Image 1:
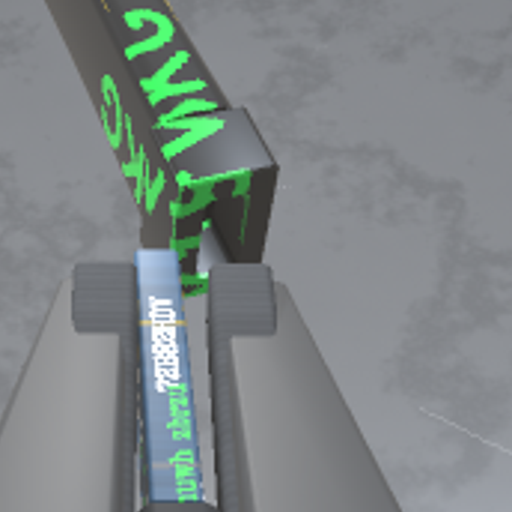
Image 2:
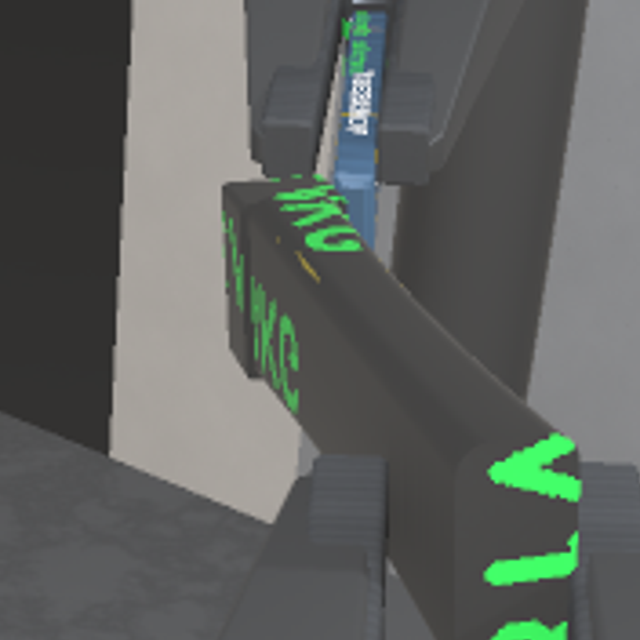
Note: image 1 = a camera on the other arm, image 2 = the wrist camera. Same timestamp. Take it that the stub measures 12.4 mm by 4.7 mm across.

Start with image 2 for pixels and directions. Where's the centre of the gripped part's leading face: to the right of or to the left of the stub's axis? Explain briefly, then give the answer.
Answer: Leading end at (276, 264), stub at (353, 226)
Gap along the axis ≈ 9.9 mm
Pushed straight on, it lands at (283, 216)
Its miss has a component of 70.3 px to the left
Scale that way ≈ 8.65 px/mm
Offset = 70.3 / 8.65 = 8.1 mm
Final answer: Left
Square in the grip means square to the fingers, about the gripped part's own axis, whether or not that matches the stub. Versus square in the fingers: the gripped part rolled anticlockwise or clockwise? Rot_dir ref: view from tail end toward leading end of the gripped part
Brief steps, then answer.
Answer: Across its leading end, its midline runs from (224, 269) to (327, 259)
Square in the fingers, that would run from (224, 267) to (327, 261)
So it's rolled about 2° anticlockwise
Final answer: Anticlockwise
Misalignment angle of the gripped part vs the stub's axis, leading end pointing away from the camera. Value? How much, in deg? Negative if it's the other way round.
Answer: 19
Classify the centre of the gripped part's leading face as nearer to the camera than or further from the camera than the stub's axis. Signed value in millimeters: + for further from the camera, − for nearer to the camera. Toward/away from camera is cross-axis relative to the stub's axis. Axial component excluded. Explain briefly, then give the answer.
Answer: Image 2: leading end at (276, 264), stub at (353, 226)
Image 1: leading end at (222, 237), stub at (154, 294)
Let g be the gap along the axis, d the offset away from image 2's camera, and s the offset to the right in image 2
s ≈ -8.1 mm
In image 2 it looks 5.1 mm out along the axis: 0.54 g + 0.84 d + 0.03 s = 5.1
In image 1 it looks 5.7 mm out along the axis: 0.55 g - 0.83 d - 0.02 s = 5.7
Solving: g = 10.0 mm, d = -0.1 mm
Final answer: -0.1
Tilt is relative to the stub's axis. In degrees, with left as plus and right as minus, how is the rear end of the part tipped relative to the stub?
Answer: -16°
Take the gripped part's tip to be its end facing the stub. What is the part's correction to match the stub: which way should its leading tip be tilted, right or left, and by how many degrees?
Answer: Right, 16 degrees
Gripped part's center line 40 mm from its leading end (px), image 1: (107, 11)
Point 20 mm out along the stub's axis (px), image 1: (146, 200)
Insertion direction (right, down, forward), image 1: [0.02, 0.58, -0.81]
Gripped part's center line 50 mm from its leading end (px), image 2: (402, 423)
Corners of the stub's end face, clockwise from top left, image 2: (337, 183), (368, 184), (367, 267), (338, 266)
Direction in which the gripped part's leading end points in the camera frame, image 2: [-0.27, -0.43, 0.86]
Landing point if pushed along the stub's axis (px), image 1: (229, 285)
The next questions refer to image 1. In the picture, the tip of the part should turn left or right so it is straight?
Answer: left
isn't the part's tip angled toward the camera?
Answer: no
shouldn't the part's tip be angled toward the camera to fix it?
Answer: yes
